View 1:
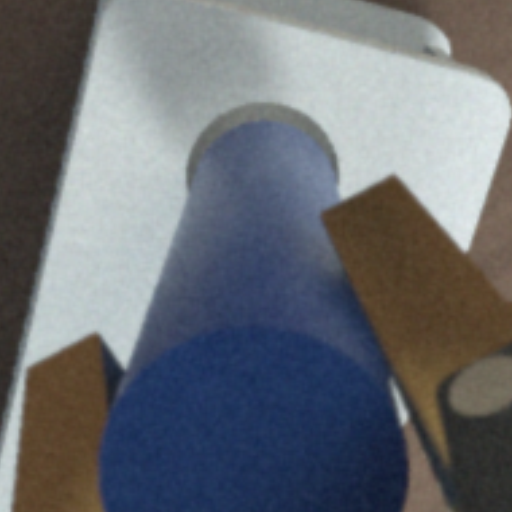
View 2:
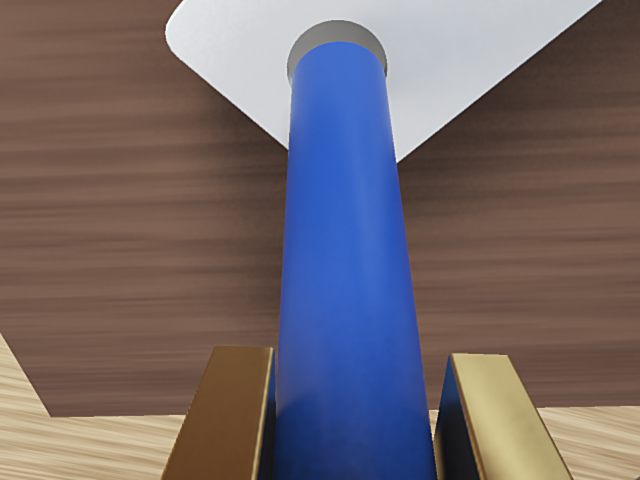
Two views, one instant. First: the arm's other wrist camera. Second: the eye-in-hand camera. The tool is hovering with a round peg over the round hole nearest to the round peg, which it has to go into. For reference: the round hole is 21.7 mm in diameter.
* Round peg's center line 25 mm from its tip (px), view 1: (263, 228)
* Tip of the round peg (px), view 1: (264, 191)
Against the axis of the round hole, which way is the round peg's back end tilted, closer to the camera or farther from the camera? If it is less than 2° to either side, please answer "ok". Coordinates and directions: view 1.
Closer
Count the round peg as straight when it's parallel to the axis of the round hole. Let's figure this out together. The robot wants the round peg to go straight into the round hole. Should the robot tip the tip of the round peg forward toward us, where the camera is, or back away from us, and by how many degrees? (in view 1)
Forward toward us, 9 degrees.
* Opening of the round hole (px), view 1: (262, 177)
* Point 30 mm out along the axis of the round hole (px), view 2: (339, 140)
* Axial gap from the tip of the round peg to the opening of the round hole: 6 mm
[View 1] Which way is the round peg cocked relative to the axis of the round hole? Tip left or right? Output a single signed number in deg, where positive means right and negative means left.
3
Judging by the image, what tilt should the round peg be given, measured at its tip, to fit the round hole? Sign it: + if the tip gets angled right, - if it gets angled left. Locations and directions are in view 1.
-3°
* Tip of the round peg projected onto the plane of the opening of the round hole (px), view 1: (260, 177)
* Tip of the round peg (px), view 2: (338, 84)
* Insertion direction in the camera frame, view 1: [0.10, -0.42, 0.90]
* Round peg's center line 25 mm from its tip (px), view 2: (341, 165)
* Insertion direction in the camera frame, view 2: [0.01, -0.64, 0.77]
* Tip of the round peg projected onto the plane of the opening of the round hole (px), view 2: (338, 71)
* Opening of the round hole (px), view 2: (337, 70)
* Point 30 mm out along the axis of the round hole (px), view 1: (285, 254)
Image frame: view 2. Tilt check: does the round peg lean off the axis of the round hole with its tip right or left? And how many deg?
0°
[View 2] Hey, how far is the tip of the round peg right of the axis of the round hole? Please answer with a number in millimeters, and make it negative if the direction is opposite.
0
